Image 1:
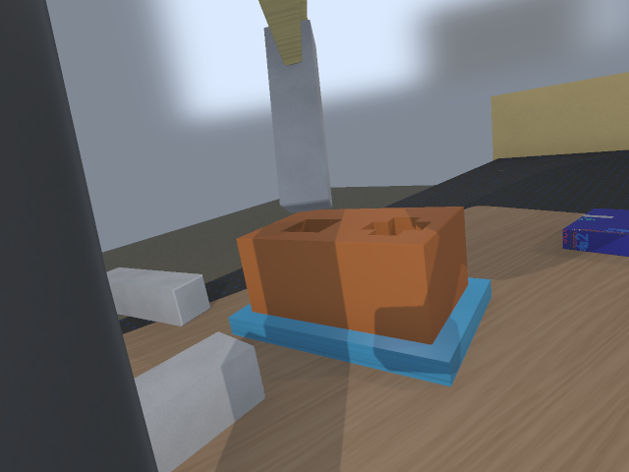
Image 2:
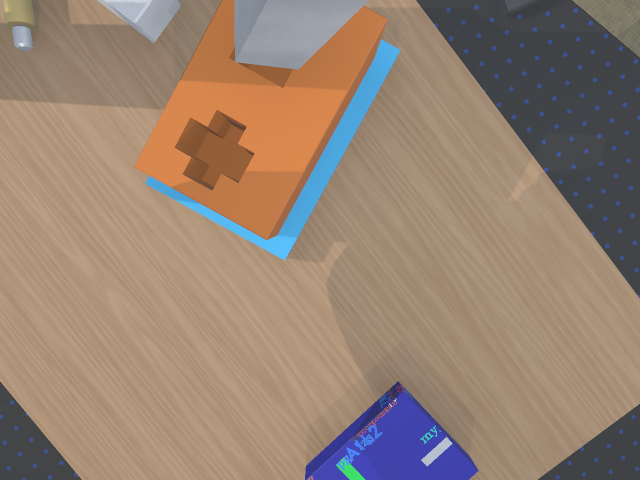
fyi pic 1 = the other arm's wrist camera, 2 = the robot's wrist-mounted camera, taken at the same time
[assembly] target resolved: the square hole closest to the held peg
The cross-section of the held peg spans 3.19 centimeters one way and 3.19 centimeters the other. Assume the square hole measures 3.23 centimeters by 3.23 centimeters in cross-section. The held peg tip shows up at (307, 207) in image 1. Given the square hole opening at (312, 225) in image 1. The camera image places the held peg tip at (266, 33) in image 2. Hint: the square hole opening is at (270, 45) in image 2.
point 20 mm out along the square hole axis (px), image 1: (307, 197)
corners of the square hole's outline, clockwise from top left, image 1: (279, 231), (306, 219), (343, 219), (318, 232)
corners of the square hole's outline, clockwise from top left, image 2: (258, 2), (312, 33), (283, 88), (228, 57)
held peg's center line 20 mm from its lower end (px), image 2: (277, 16)
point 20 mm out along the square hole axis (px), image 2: (265, 29)
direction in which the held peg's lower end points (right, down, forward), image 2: [-0.35, -0.07, 0.94]
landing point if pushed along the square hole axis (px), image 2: (269, 43)
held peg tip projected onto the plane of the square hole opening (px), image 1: (310, 225)
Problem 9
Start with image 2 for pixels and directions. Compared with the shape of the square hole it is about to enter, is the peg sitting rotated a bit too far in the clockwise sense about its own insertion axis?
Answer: No
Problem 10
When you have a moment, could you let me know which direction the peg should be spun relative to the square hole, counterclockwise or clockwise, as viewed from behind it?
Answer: Clockwise
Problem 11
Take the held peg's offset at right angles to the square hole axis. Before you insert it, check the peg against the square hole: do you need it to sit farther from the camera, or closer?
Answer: Closer
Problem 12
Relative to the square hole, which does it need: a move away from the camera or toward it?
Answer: toward
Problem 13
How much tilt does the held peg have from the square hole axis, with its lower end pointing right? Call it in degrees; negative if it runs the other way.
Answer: -19
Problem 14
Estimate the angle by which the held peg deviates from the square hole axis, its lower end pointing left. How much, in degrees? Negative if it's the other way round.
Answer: +19
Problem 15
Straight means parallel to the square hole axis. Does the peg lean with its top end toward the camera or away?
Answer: toward
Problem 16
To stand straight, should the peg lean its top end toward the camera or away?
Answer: away
